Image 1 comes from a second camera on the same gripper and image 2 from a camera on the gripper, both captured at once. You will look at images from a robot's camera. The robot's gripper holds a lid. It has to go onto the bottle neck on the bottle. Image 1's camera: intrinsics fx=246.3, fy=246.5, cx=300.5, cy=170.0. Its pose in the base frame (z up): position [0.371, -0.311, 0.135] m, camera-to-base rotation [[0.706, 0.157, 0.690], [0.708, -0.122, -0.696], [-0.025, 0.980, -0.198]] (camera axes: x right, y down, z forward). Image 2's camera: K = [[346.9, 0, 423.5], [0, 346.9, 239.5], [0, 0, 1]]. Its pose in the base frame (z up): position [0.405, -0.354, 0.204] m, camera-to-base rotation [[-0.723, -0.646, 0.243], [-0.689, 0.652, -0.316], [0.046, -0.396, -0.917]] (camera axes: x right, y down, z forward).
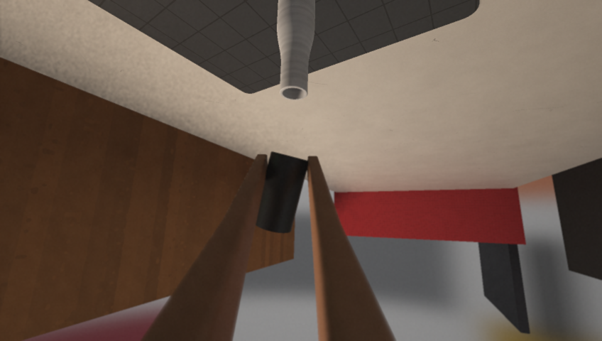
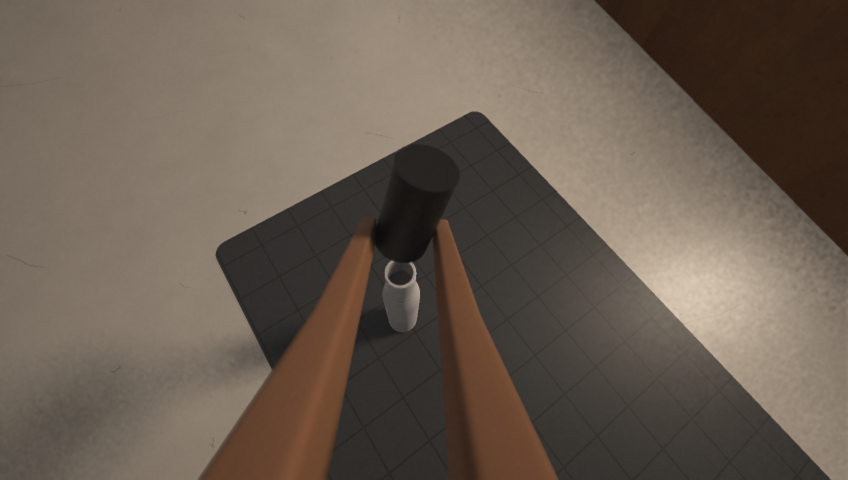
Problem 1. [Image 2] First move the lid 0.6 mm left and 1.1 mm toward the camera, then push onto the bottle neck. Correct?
No. Swing the lid's tail end 14 degrees left and 13 degrees toward the camera, pivoting on its leading end. Then make that move, and guide it straight on.
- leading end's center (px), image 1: (290, 156)
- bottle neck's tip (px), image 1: (293, 93)
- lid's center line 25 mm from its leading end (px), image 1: (274, 216)
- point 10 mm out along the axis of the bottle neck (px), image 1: (292, 116)
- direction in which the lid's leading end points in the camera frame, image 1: [0.25, -0.97, -0.04]
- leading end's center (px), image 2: (400, 241)
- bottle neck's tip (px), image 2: (400, 272)
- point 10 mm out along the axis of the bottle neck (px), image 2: (399, 263)
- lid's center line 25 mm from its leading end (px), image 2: (423, 178)
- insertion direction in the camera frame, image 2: [-0.05, 0.40, 0.92]
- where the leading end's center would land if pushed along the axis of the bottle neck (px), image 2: (401, 269)
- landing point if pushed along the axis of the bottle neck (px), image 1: (292, 95)
